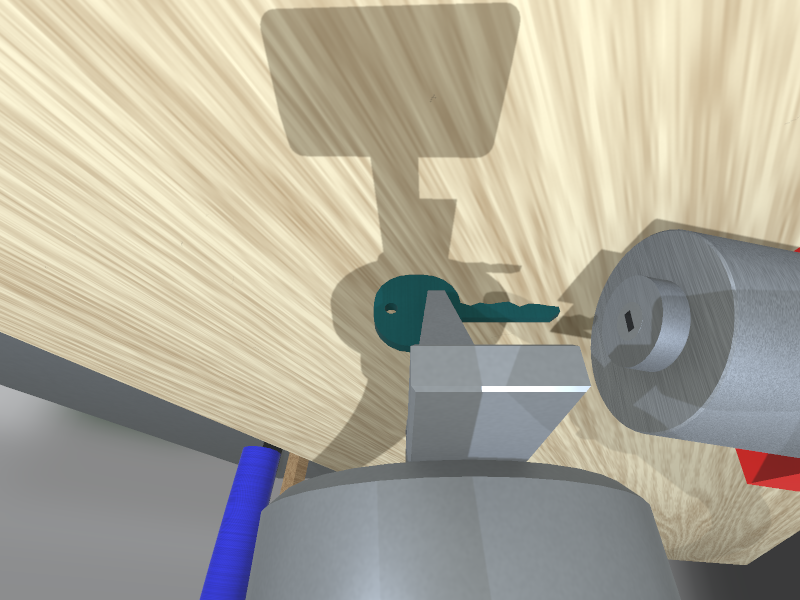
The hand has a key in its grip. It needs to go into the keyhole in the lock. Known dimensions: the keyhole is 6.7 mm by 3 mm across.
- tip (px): [558, 311]
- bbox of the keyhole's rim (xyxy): [624, 309, 634, 332]
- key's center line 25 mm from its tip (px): [478, 311]
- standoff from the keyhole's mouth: 23 mm
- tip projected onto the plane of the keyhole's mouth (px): [628, 324]
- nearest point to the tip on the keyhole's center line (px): [558, 308]
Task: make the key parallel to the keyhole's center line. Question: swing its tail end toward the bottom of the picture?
no
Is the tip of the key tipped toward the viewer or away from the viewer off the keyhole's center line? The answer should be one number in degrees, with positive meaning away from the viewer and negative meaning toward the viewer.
-4.0
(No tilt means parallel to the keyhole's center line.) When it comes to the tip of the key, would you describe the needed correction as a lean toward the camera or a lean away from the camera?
Away
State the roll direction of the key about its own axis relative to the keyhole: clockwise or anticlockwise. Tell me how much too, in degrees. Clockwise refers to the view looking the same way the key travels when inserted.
3.4 degrees anticlockwise
